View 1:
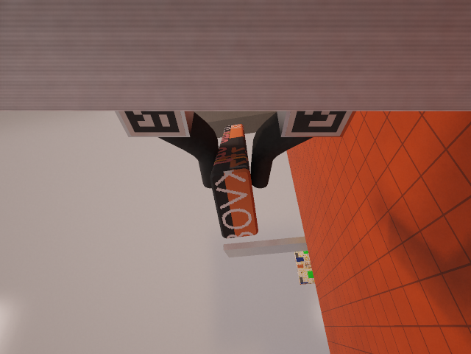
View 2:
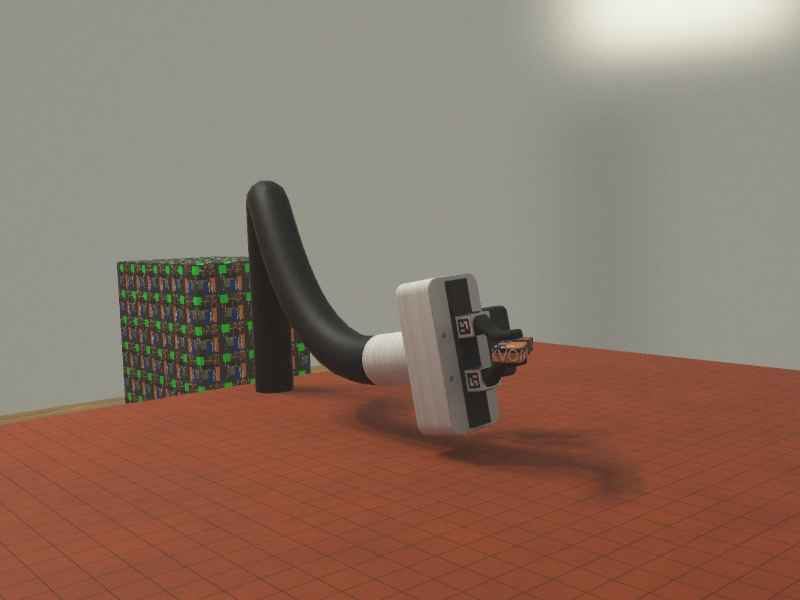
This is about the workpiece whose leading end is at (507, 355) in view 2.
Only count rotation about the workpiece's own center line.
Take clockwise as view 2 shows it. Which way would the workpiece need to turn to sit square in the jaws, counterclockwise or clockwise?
Counterclockwise
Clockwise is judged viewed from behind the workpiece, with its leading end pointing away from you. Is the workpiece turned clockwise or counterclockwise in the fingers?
Counterclockwise
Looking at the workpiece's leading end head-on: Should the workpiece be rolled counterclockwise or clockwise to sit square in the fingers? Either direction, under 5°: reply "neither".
Counterclockwise
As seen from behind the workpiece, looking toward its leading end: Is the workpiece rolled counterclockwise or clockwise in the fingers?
Counterclockwise
